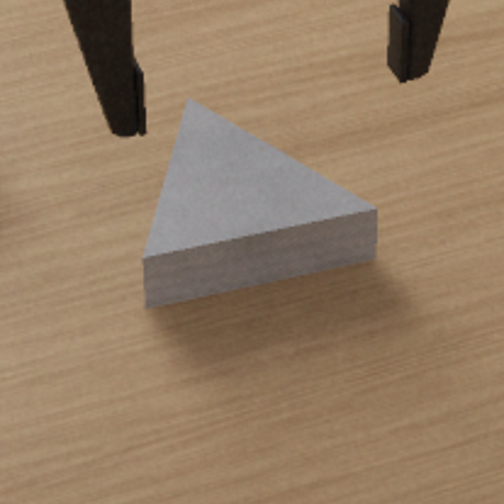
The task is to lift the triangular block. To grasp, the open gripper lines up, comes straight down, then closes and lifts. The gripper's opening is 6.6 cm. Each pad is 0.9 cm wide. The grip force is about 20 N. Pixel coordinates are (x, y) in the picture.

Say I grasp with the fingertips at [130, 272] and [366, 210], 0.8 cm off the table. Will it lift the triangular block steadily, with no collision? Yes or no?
Yes
